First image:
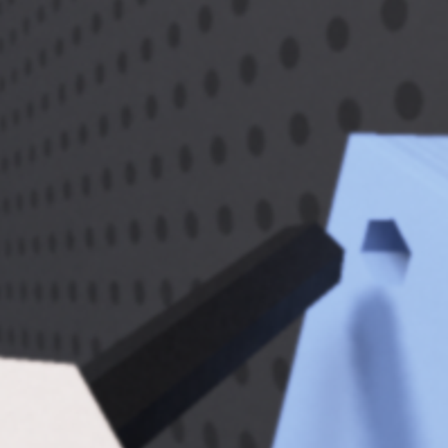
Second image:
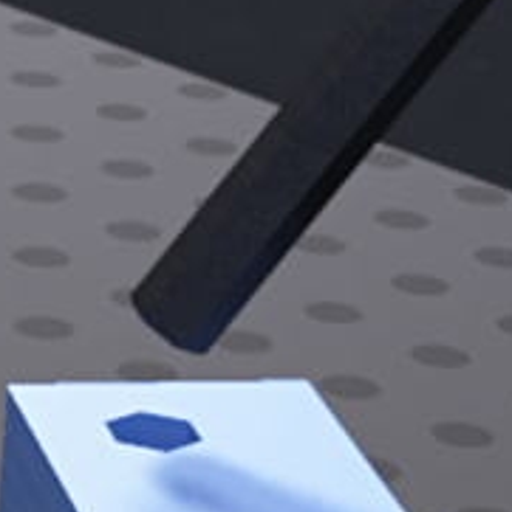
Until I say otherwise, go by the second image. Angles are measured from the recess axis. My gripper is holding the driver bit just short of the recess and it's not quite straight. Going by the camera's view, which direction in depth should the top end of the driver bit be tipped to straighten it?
Toward the camera
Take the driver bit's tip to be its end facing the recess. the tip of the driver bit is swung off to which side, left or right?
left
